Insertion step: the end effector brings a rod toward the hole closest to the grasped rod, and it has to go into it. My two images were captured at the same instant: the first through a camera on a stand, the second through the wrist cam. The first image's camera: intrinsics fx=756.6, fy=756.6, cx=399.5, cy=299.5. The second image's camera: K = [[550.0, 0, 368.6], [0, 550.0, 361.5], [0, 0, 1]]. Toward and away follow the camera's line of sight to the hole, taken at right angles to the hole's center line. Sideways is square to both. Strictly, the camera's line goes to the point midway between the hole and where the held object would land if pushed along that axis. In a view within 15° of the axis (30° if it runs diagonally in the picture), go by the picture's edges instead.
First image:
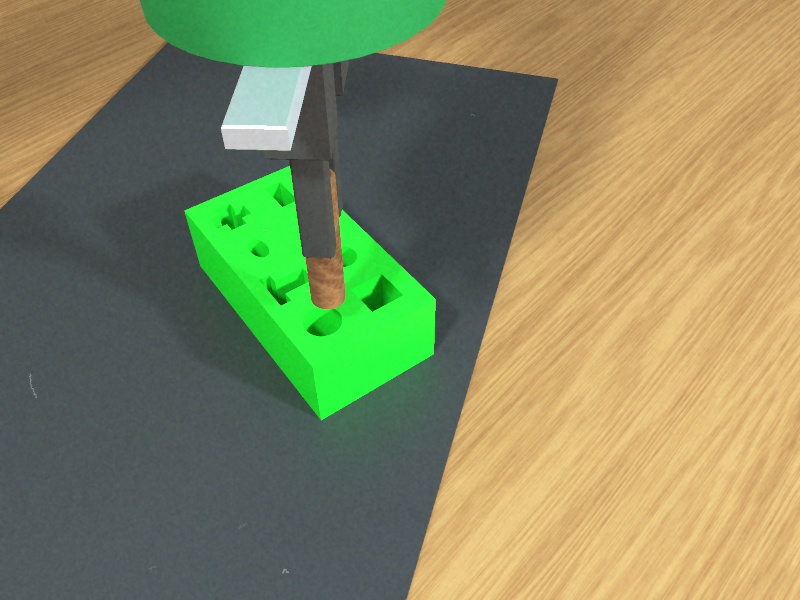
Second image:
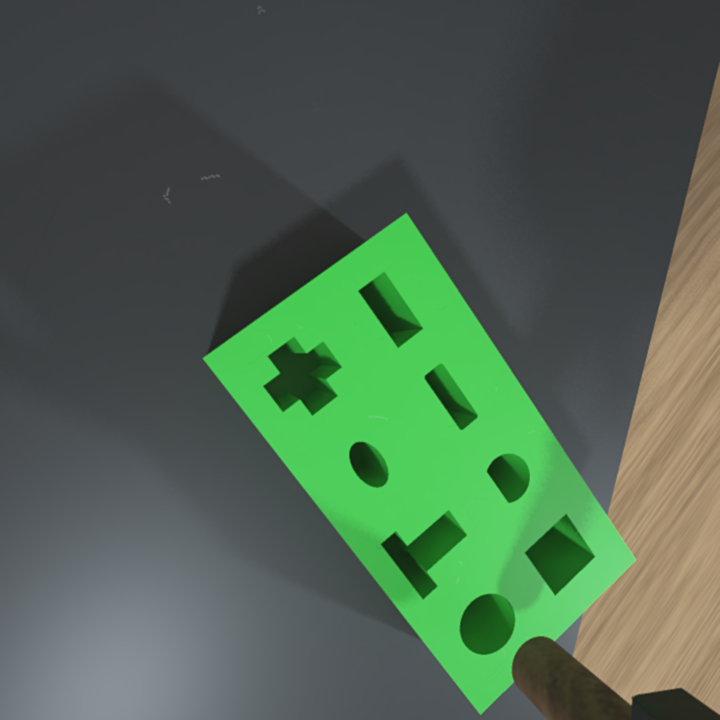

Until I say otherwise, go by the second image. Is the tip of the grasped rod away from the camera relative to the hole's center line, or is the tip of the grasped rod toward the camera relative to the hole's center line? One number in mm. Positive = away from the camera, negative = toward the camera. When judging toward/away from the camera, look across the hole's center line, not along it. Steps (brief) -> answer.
The second image: tip at [534, 662], hole at [487, 624]
The first image: tip at [328, 298], hole at [322, 321]
Let g be the gap along the axis, d the offset away from the second image's camera, and s the offset downward in the second image
s ≈ -1.2 mm
In the second image it looks 12.0 mm out along the axis: 0.6 g + 0.8 d + 0.01 s = 12.0
In the first image it looks 7.8 mm out along the axis: 0.67 g - 0.62 d - 0.42 s = 7.8
Solving: g = 14.6 mm, d = 4.0 mm
Answer: 4.0
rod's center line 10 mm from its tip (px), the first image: [326, 279]
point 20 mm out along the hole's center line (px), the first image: [317, 284]
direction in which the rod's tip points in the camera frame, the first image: [0.01, 0.68, 0.73]
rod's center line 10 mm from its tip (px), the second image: [562, 688]
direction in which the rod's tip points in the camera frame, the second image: [-0.27, -0.01, 0.96]
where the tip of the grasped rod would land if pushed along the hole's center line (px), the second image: [501, 630]
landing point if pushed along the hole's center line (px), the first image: [331, 325]
